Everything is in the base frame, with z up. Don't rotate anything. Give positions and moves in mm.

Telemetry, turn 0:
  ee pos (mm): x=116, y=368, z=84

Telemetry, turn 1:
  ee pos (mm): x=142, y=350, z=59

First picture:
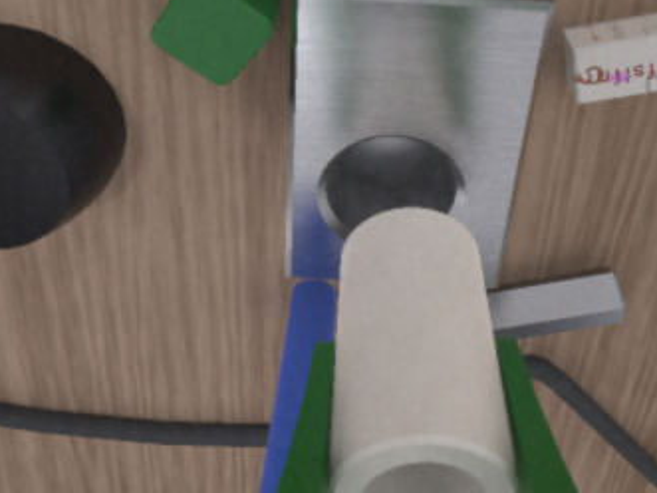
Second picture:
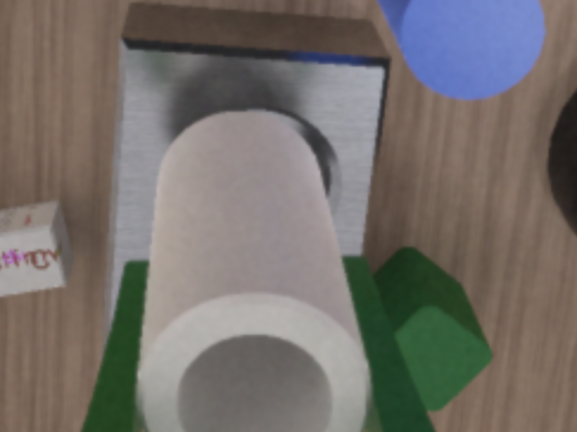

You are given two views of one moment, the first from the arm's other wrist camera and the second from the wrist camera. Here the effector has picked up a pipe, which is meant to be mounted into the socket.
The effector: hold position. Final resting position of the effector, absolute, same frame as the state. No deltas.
x=142, y=350, z=59
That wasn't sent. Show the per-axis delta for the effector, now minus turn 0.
x=26, y=-18, z=-25
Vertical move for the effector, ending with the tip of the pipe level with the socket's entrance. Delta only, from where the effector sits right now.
x=0, y=0, z=-13
